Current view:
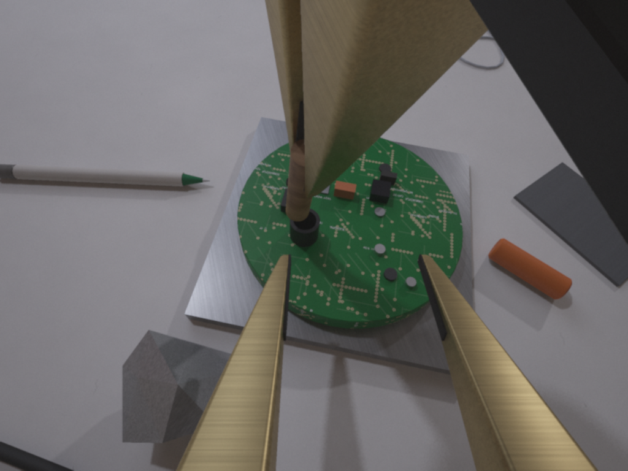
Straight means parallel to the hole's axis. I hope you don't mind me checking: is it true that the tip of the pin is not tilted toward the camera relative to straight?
Yes

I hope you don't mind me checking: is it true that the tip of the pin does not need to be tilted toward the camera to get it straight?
No

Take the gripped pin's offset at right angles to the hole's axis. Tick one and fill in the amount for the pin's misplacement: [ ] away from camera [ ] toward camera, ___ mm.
Toward camera, 1.7 mm

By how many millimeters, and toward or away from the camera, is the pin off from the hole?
1.7 mm toward the camera.

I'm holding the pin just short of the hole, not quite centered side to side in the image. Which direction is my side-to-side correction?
Rightward.

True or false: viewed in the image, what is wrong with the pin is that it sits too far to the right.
False

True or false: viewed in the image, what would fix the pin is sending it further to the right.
True

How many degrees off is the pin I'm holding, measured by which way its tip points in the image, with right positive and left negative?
-3°

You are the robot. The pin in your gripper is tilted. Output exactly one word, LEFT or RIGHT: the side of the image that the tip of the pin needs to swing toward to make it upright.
RIGHT

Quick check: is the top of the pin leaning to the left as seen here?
No.
